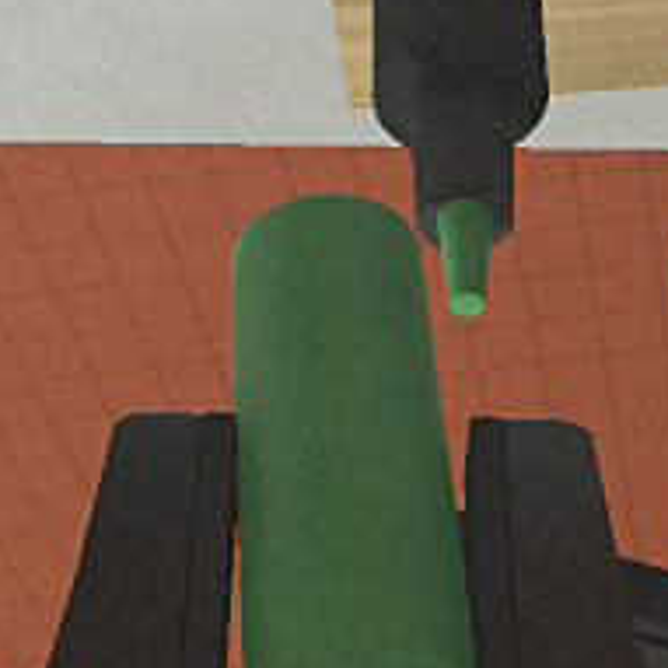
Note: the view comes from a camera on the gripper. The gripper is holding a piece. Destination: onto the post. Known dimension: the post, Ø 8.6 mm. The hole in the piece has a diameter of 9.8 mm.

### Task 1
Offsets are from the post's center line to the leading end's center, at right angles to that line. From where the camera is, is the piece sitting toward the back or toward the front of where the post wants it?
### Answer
front
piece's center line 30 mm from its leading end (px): (355, 620)
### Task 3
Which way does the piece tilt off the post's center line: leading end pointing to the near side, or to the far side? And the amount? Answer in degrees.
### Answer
far side, 1°
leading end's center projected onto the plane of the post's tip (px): (326, 243)
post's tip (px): (467, 305)
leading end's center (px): (326, 260)
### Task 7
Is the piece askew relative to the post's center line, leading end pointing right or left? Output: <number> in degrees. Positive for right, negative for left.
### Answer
-5
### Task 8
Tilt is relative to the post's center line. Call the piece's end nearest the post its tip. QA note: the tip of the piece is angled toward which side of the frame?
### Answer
Left
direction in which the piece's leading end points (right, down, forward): [-0.08, -0.69, 0.72]
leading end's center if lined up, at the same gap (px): (468, 322)
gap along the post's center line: 2 mm
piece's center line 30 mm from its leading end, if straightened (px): (312, 627)
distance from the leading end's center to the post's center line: 12 mm
